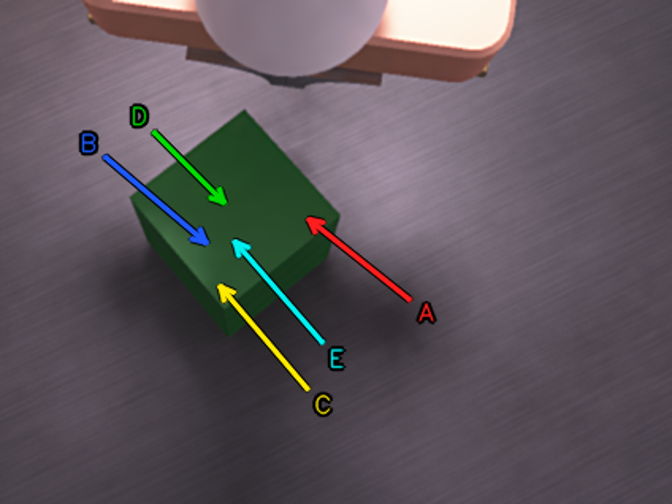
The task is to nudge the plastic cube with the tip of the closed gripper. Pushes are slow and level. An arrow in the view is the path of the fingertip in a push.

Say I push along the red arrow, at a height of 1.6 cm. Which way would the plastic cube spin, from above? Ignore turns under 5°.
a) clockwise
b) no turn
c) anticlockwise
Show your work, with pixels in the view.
The push goes from [409, 299] to [309, 219].
In the view, it goes mostly left.
The center of mass is at [236, 229]. Projected to the push's height, it's at [236, 237].
The push's line passes above the center of mass.
Pushing left, above the center of mass, turns it counterclockwise.
Answer: c
